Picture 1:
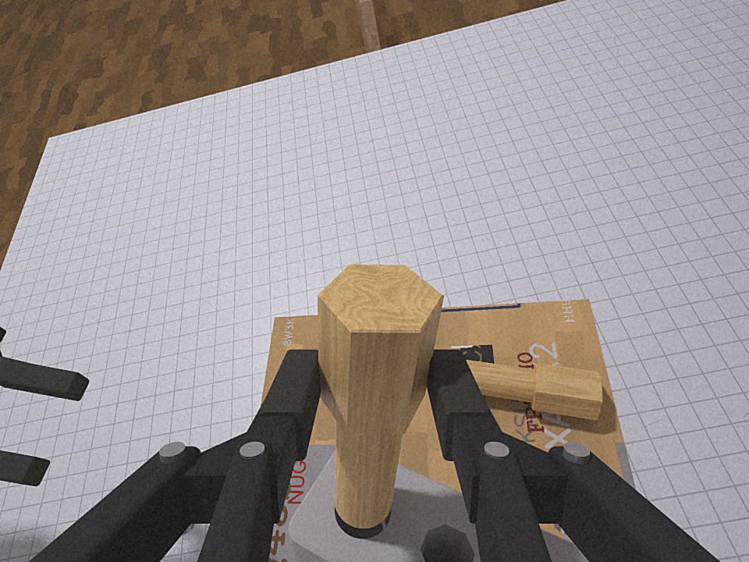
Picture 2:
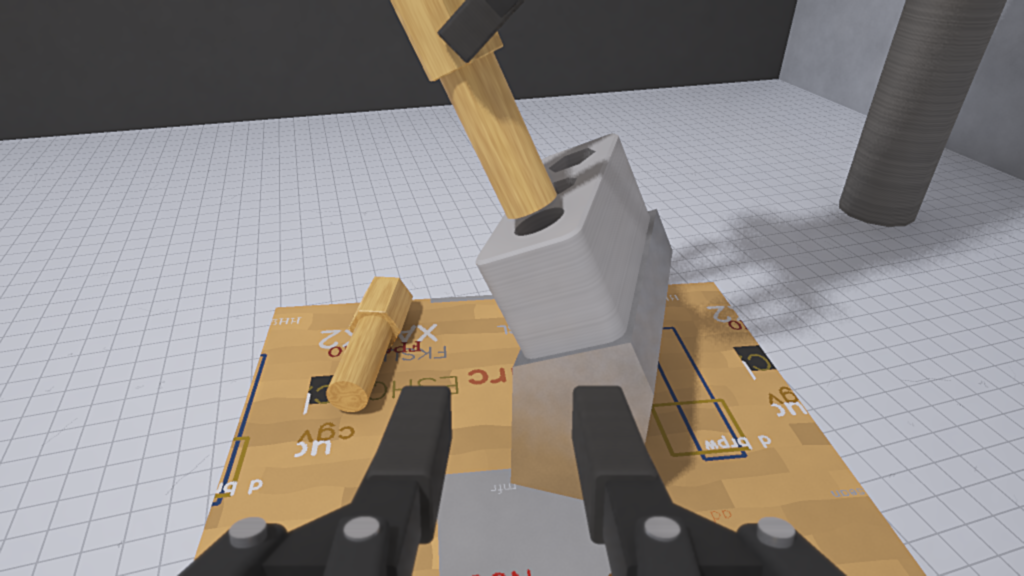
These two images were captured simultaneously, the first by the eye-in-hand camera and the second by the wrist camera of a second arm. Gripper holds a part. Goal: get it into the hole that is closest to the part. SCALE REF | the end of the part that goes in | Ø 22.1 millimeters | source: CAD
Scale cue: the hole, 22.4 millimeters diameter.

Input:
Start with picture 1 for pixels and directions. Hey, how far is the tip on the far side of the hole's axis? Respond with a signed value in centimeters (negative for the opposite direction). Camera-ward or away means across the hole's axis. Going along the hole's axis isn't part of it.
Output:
0.00
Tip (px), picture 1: [363, 498]
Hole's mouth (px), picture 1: [363, 509]
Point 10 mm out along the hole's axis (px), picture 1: [363, 495]
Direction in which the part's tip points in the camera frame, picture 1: [-0.06, 0.81, 0.58]
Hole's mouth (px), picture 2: [539, 221]
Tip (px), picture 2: [531, 205]
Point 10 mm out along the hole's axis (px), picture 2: [529, 200]
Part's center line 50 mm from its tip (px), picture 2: [477, 88]
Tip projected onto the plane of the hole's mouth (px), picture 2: [539, 221]
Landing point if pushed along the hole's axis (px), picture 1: [363, 509]
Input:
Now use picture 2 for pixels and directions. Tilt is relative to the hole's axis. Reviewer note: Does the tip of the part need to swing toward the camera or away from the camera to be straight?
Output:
The tip needs to swing 2.5° away from the camera.
